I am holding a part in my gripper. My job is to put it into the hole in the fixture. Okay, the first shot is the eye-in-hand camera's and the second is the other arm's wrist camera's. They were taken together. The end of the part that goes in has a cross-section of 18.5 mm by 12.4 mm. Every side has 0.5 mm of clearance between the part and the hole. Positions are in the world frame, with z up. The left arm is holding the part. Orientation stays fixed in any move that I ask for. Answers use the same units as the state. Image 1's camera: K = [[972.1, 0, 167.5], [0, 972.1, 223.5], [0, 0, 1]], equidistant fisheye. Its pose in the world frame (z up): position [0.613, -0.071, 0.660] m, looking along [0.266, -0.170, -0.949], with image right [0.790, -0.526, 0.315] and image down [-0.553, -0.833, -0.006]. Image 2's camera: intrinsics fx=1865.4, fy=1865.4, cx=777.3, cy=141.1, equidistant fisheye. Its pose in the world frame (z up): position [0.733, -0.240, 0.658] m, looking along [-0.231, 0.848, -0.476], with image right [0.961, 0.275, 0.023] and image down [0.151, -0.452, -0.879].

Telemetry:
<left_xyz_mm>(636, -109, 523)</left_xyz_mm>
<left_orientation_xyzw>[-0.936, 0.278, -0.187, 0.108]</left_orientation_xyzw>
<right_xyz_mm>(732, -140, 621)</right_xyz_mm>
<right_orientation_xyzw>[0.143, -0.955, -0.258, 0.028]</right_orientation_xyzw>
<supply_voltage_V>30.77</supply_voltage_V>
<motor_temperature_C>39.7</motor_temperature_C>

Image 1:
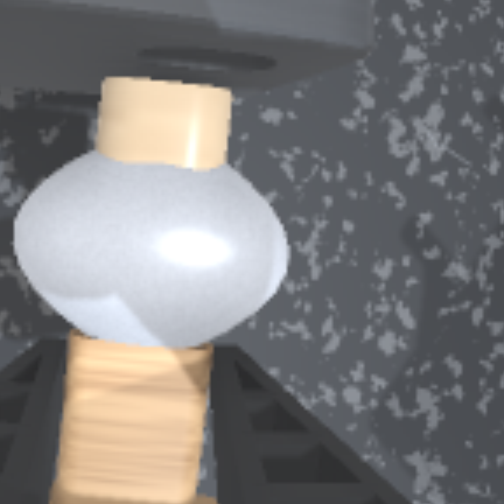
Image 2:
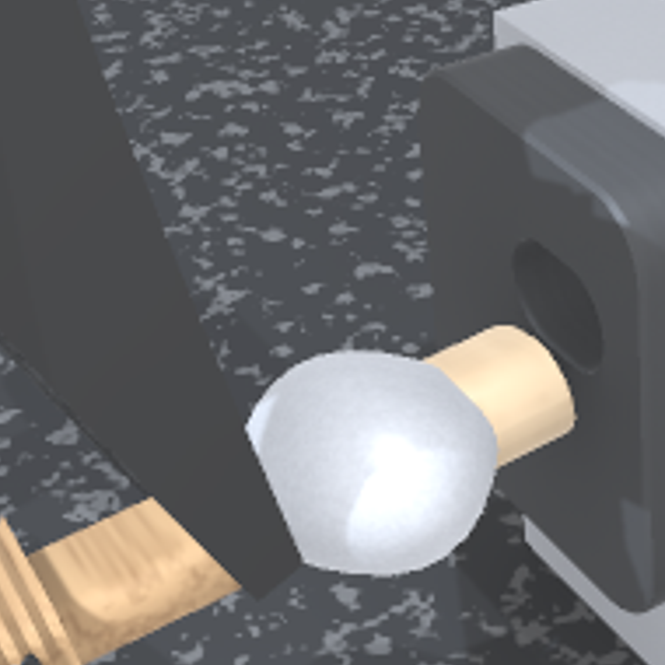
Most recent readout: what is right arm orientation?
[0.143, -0.955, -0.258, 0.028]
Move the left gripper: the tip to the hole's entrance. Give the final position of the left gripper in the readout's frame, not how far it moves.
(639, -109, 533)
